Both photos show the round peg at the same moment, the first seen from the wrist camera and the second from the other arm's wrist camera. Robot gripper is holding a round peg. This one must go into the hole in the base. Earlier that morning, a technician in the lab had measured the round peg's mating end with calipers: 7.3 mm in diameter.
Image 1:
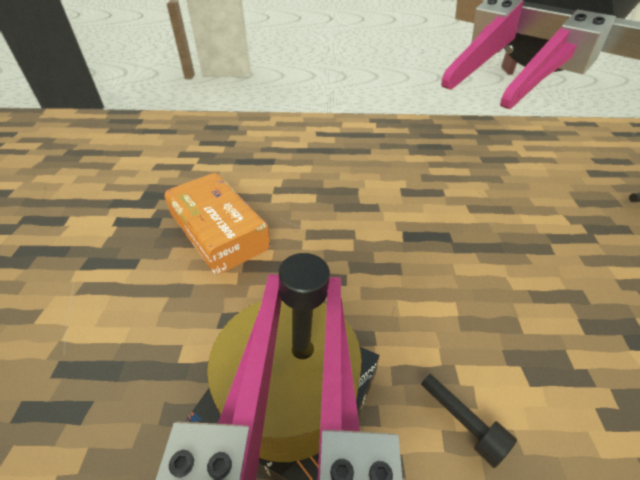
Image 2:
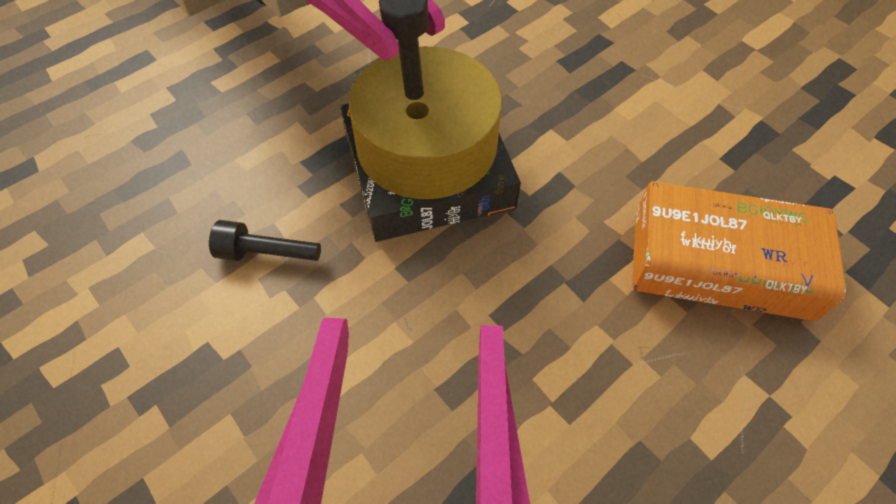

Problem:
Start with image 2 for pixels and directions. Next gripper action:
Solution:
Swing the round peg's top 3° right, pivoting on its lower end. Shift the round peg 0.8 mm right and 1.4 mm closer to the camera. Then slide it straight in.
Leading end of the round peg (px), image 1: (301, 342)
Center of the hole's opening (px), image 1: (302, 349)
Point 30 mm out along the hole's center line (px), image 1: (300, 304)
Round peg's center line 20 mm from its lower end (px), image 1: (302, 312)
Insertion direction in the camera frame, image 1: [-0.01, 0.73, 0.69]
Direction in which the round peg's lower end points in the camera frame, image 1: [-0.07, 0.72, 0.69]
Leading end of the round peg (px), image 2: (414, 93)
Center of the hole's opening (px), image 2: (417, 110)
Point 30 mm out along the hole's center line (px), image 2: (414, 49)
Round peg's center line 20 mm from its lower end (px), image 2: (409, 52)
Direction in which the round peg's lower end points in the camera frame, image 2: [0.04, 0.49, 0.87]
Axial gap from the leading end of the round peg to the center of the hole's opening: 8.0 mm
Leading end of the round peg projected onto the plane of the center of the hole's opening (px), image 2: (415, 107)
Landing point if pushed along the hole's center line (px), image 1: (301, 352)
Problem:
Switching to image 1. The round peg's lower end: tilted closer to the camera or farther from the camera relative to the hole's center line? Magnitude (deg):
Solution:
1° farther
